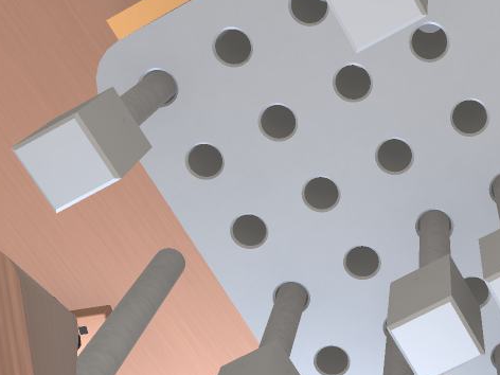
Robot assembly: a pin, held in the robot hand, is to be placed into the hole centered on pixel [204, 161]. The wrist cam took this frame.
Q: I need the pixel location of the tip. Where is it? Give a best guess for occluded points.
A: (170, 262)
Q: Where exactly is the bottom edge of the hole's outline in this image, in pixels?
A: (205, 177)
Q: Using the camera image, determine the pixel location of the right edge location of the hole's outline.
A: (222, 161)
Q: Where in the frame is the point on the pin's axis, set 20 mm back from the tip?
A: (134, 312)
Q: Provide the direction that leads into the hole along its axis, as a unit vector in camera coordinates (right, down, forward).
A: [-0.02, -0.30, 0.95]
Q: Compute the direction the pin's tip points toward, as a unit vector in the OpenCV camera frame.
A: [-0.02, -0.27, 0.96]
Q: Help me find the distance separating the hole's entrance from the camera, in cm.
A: 17.0 cm
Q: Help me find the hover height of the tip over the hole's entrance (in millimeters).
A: 12.4
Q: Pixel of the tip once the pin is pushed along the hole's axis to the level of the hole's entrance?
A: (188, 234)
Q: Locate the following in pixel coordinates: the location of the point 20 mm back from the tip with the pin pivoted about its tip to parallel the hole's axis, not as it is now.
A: (134, 317)
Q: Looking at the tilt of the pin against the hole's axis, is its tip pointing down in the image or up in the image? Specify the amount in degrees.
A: 2° down
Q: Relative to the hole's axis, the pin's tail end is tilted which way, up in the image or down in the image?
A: up
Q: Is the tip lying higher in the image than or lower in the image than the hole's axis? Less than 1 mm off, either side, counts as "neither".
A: lower
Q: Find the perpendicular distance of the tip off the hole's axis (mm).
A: 13.9
